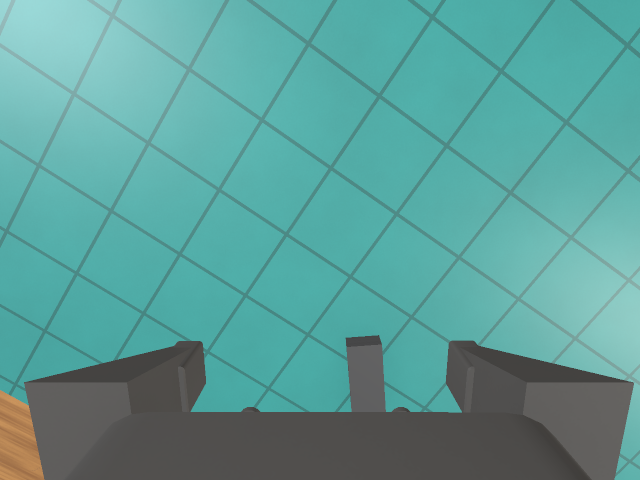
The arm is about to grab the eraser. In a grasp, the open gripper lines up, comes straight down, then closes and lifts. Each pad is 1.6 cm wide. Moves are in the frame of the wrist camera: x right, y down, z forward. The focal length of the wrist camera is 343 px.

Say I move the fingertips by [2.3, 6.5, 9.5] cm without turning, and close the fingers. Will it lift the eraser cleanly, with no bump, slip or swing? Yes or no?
Yes

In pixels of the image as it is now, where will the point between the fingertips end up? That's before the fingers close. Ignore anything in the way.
[358, 410]

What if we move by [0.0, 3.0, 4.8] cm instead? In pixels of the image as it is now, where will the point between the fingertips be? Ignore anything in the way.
[323, 386]

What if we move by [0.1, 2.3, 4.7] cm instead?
[326, 374]
